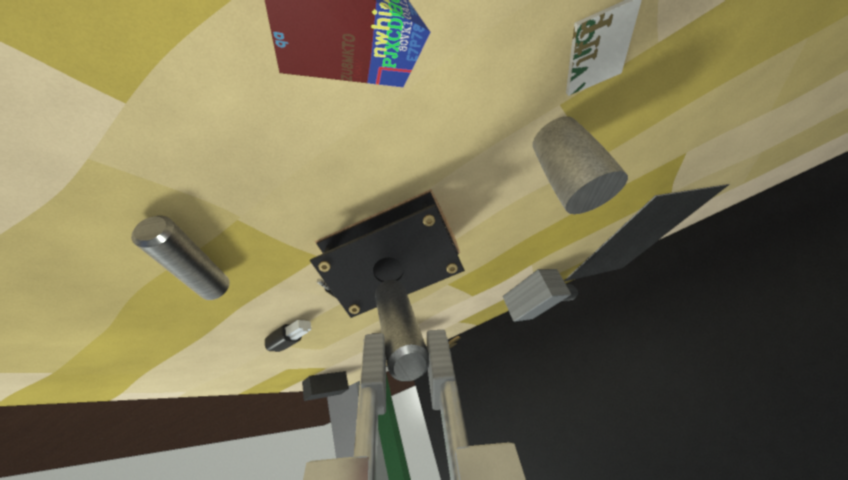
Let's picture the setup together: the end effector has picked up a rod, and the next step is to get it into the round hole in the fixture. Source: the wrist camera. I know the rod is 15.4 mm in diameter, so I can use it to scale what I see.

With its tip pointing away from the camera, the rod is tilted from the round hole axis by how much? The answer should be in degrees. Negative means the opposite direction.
9
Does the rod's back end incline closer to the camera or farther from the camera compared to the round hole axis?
Closer
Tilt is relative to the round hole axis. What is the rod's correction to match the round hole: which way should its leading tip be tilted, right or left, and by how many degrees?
Right, 7 degrees
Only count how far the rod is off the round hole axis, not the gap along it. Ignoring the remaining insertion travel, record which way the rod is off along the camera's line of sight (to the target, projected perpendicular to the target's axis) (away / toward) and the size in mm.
Away, 6.6 mm
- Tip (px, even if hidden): (390, 292)
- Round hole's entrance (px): (388, 270)
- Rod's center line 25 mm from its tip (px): (397, 318)
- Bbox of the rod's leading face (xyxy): [378, 281, 401, 302]
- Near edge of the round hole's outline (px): (388, 257)
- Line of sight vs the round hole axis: 33°
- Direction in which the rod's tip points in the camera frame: [-0.21, -0.32, 0.92]
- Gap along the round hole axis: 9.4 mm
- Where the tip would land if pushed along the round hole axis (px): (390, 281)
